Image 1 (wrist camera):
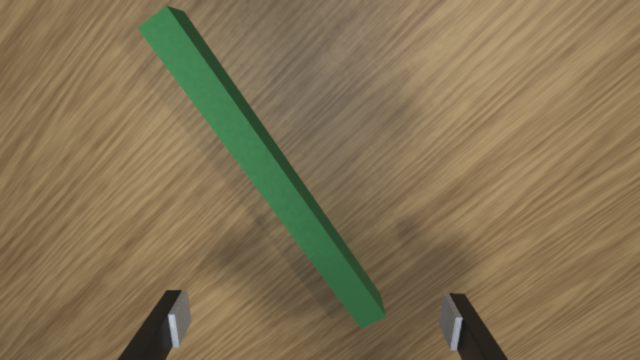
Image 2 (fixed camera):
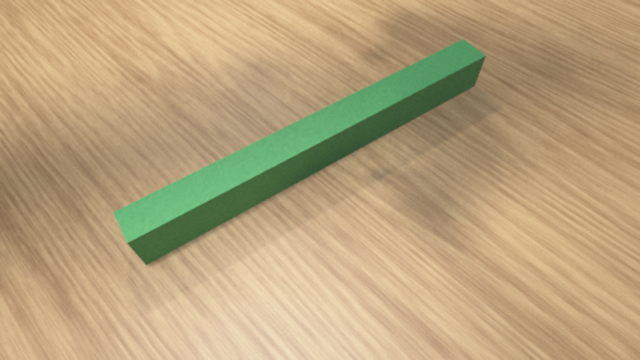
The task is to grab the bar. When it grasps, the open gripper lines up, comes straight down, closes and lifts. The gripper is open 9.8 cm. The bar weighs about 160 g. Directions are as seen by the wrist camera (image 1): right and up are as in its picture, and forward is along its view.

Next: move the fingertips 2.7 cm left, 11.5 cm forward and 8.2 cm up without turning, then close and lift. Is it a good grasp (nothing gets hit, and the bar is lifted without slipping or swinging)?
No
